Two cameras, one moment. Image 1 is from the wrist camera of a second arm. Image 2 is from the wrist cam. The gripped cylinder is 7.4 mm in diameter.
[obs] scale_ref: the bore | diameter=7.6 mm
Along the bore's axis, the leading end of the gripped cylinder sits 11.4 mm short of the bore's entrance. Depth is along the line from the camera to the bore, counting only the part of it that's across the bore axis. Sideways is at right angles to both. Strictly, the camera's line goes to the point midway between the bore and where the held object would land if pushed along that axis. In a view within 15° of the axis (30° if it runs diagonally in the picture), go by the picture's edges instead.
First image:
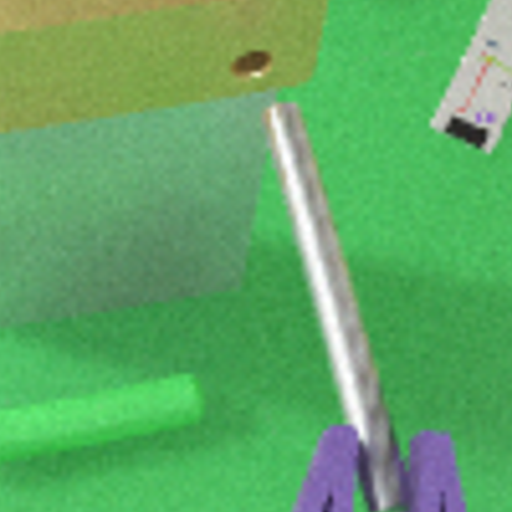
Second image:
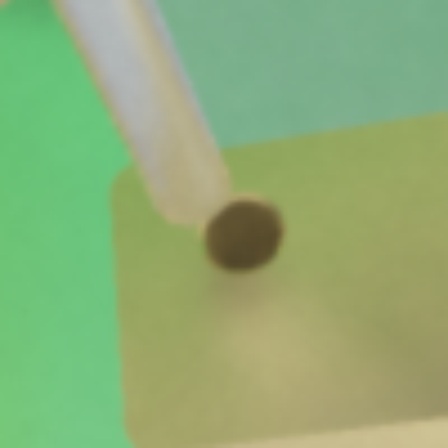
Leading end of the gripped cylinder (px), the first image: (281, 113)
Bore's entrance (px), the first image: (252, 64)
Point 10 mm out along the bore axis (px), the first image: (265, 109)
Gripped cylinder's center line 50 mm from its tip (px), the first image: (353, 367)
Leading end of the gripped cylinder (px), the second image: (191, 188)
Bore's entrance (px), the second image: (241, 233)
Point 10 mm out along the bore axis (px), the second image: (221, 191)
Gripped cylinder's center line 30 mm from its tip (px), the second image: (117, 30)
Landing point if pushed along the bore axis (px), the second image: (215, 237)
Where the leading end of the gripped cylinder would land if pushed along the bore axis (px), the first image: (265, 62)
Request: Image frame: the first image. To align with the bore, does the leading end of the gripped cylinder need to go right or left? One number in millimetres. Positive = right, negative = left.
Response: -2.5
